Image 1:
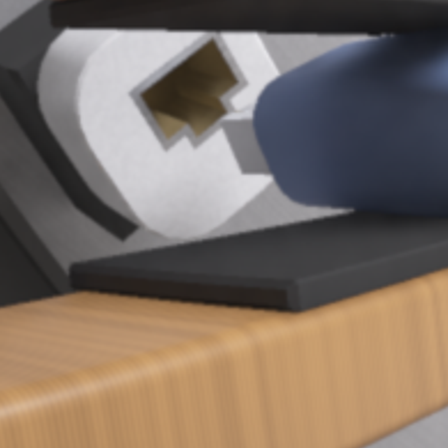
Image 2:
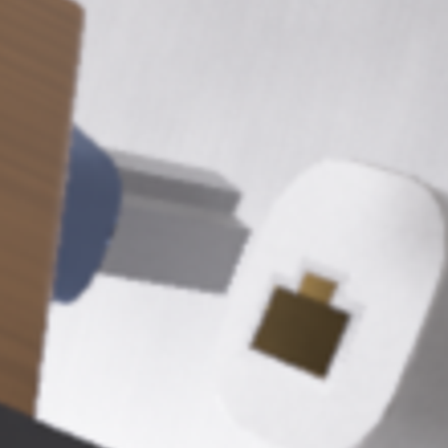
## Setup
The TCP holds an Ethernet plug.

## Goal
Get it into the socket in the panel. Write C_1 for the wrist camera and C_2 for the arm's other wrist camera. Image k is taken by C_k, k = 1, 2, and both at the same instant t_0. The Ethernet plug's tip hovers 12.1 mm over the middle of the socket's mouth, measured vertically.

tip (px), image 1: x=270, y=125
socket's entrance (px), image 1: x=190, y=88
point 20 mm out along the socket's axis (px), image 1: x=266, y=112
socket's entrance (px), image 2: x=299, y=331
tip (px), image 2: x=210, y=236
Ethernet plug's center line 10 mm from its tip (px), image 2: x=116, y=218
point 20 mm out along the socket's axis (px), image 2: x=136, y=268
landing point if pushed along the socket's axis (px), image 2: x=304, y=275
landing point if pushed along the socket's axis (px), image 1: x=224, y=110

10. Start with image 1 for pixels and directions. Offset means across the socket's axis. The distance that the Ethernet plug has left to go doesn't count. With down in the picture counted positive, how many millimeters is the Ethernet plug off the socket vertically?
1.2 mm

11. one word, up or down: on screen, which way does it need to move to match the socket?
up

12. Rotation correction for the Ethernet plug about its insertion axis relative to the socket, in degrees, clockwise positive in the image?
-12

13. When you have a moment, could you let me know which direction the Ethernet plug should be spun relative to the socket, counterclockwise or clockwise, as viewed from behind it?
Counterclockwise

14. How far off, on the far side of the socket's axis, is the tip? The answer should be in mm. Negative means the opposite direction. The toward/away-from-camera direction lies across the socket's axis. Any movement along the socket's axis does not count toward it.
5.5

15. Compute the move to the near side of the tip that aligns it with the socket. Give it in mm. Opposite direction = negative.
5.5

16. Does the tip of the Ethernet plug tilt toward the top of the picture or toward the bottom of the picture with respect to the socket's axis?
down

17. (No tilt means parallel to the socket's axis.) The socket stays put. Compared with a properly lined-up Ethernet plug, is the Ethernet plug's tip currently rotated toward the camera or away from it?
The tip is rotated 6° away from the camera.

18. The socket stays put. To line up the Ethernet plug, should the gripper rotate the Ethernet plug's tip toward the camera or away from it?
Rotate the tip 6° toward the camera.

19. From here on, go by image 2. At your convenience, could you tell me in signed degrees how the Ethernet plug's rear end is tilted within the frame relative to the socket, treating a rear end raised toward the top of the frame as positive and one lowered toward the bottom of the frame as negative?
-10°

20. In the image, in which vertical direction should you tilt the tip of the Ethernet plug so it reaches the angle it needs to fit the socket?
Down

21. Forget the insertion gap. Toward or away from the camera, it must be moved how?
Toward the camera

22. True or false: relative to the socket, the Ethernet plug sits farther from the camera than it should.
True
